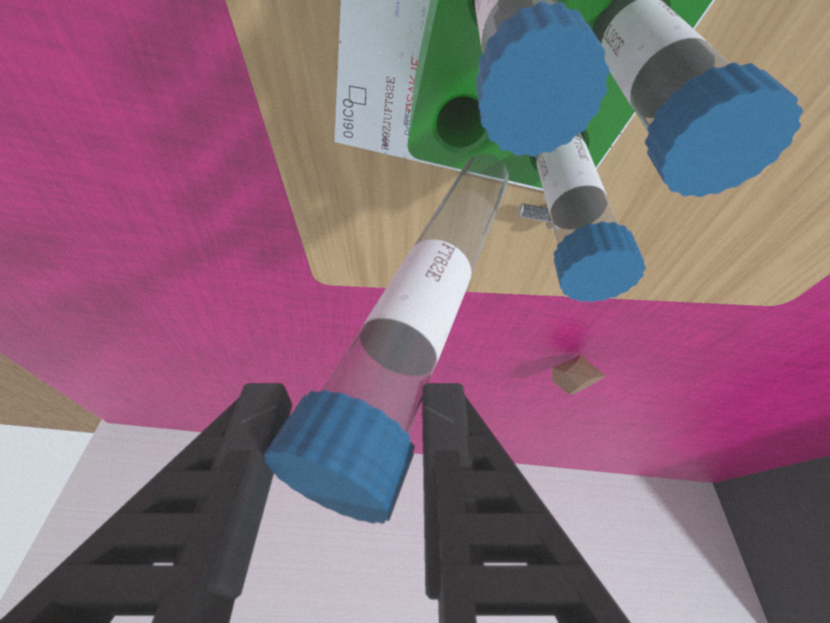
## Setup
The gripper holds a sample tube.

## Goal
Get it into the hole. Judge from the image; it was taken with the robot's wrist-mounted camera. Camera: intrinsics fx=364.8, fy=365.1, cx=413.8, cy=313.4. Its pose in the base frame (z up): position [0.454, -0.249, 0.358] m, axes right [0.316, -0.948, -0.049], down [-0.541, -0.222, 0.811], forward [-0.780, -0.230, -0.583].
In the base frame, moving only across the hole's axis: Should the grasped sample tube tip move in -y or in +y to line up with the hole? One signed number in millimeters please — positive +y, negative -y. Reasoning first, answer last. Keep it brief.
Move right ≈ -6.3 mm, along [0.50, -0.86, 0.00]
Move away from the camera ≈ -12.1 mm, along [-0.86, -0.50, 0.00]
y: -6.3 × -0.86 + -12.1 × -0.5 = 11.5 mm
Answer: +11.5

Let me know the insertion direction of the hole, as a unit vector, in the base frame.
[0.00, 0.00, -1.00]

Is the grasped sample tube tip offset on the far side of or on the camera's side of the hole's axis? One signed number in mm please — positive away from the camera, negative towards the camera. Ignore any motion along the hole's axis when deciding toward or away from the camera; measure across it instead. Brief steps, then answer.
Tip at (485, 177), hole at (461, 125)
Gap along the axis ≈ 12.8 mm
Pushed straight in, it lands at (482, 155)
Its miss has a component of 33.7 px away from the camera
Scale that way ≈ 2.78 px/mm
Offset = 33.7 / 2.78 = 12.1 mm
Answer: +12.1

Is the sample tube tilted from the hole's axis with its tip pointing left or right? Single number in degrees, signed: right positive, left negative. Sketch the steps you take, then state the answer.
Tip at (485, 177)
50 mm back along its center line: (441, 262)
If it were straight, that would be at (497, 293)
The difference has a component of 52.2 px left
At about 4.05 px/mm, that's 52.2 / 4.05 = 12.9 mm
Its back end leans asin(12.9 / 50) = 15° that way, so its tip points right
Answer: +15

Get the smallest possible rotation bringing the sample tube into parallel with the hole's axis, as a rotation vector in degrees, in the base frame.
[19, -3, 0]

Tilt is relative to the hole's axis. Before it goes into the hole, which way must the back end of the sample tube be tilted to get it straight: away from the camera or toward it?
The back end must be tilted 13° away from the camera.

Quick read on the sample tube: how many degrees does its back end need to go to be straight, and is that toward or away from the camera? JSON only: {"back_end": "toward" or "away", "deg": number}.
{"back_end": "away", "deg": 13}

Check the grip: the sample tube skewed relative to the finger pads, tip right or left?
right

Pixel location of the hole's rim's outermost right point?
(487, 120)

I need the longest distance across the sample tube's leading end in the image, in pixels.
42

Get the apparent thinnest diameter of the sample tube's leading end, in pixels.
41

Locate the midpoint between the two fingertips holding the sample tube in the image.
(355, 393)

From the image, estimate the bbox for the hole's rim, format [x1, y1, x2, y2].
[436, 98, 487, 149]

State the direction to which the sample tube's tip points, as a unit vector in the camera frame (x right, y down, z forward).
[0.34, -0.66, 0.67]

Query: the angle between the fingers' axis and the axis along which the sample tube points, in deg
20

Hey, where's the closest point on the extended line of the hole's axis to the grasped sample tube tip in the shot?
(462, 146)

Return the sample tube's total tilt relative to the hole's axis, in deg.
19
